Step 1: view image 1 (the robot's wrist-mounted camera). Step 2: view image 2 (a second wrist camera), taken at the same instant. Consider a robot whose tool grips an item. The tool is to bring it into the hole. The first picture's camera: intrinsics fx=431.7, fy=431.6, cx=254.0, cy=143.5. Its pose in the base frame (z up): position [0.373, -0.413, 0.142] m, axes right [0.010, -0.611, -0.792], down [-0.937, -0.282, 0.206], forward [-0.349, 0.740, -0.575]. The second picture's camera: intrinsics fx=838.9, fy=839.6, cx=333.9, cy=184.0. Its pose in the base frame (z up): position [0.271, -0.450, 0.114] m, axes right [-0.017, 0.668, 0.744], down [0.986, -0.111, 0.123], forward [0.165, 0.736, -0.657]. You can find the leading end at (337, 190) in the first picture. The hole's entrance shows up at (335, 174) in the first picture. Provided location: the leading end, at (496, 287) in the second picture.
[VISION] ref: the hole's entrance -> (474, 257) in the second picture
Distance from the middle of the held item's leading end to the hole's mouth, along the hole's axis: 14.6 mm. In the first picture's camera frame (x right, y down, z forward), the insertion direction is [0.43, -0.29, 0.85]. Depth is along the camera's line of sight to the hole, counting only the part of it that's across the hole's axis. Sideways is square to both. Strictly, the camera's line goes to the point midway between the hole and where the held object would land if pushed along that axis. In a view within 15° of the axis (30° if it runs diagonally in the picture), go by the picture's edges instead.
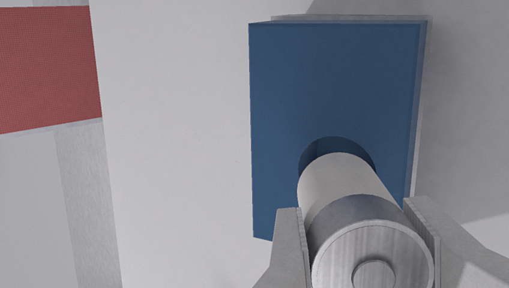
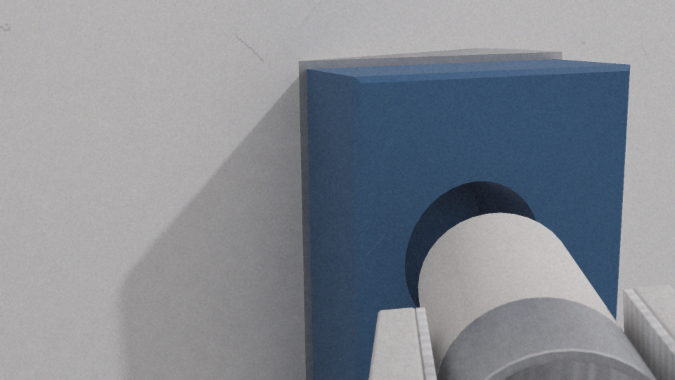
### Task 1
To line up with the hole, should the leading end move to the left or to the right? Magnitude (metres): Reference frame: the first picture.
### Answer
Left, 0.0045 m
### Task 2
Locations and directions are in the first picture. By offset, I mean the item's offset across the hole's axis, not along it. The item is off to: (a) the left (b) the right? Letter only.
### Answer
b
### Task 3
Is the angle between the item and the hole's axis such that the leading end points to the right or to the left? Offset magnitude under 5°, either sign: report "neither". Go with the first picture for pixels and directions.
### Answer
Left
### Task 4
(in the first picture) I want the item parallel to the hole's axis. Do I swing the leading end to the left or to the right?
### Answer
Right
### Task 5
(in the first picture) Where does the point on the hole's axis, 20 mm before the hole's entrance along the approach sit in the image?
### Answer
(318, 196)
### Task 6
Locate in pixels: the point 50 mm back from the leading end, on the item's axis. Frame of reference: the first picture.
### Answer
(372, 276)
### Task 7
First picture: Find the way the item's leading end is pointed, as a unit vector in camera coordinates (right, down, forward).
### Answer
[0.04, -0.26, 0.97]
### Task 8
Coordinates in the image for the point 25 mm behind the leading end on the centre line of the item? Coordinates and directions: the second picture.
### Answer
(523, 355)
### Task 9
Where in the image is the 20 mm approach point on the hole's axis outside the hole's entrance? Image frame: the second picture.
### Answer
(538, 289)
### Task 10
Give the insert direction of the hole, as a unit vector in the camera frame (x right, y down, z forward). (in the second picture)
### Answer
[-0.36, -0.18, 0.91]
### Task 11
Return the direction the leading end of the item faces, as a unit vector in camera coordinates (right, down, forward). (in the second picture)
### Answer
[0.04, -0.26, 0.97]
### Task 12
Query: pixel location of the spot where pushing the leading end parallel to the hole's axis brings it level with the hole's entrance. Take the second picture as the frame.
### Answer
(453, 263)
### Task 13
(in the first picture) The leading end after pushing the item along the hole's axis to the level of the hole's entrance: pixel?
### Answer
(348, 174)
